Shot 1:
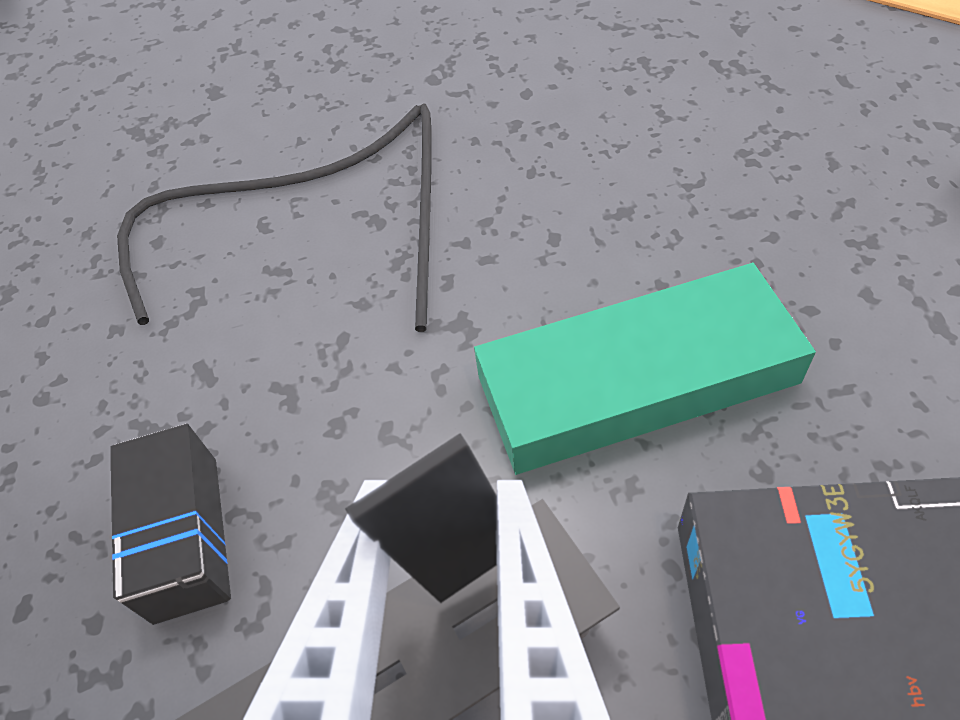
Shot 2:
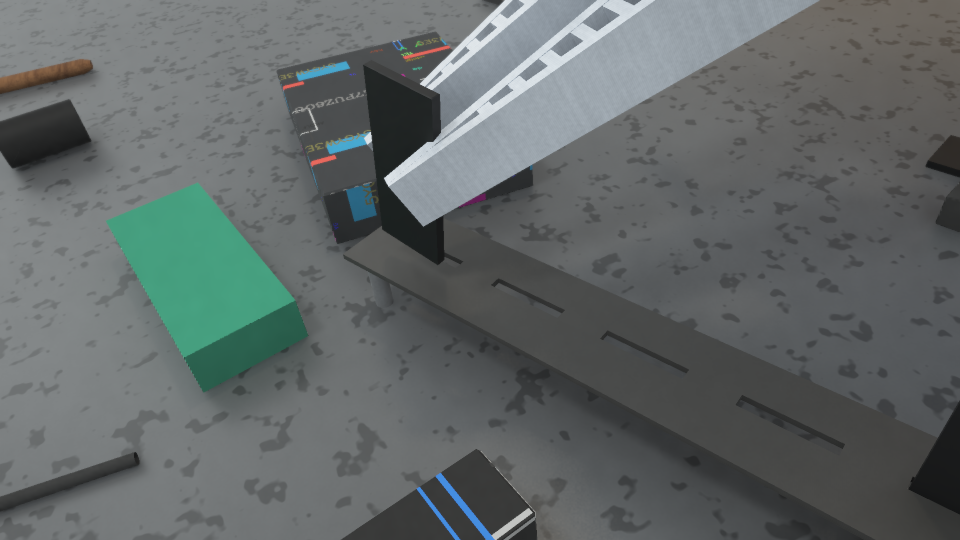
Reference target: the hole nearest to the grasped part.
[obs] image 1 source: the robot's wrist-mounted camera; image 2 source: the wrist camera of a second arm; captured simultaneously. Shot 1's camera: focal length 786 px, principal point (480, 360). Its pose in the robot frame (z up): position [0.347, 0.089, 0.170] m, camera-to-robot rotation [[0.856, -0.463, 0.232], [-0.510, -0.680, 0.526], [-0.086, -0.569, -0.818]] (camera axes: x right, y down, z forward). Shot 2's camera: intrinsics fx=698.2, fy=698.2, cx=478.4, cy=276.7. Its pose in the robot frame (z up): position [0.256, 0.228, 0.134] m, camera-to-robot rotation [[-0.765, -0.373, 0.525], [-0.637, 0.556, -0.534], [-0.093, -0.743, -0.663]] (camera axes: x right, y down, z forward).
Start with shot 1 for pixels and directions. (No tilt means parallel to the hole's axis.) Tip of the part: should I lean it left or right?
Left.
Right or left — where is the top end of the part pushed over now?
It is pushed over to the left.
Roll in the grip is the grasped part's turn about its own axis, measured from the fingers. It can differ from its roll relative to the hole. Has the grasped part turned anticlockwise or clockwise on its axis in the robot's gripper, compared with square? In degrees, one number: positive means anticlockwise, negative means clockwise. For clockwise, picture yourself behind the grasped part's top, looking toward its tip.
31.1
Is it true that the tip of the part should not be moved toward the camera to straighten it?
No
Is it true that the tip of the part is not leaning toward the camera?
Yes
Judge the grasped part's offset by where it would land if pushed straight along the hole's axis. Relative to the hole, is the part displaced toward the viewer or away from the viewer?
Away from the viewer
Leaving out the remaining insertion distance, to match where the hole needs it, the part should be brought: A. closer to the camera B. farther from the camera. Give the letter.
A
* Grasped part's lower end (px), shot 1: (480, 569)
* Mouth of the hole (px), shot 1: (500, 605)
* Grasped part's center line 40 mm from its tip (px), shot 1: (421, 495)
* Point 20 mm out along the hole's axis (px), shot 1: (492, 568)
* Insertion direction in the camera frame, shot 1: [0.09, 0.57, 0.82]
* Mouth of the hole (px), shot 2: (431, 251)
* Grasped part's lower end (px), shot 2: (412, 245)
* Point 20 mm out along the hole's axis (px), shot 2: (419, 187)
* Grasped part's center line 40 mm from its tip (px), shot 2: (402, 109)
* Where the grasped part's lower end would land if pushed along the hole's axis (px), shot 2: (416, 263)
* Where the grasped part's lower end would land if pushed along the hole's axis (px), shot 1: (483, 580)
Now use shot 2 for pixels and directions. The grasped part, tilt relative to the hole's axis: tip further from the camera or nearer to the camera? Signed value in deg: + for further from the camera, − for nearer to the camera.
6.9
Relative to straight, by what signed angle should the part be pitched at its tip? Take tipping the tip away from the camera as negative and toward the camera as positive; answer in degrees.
+6.9°
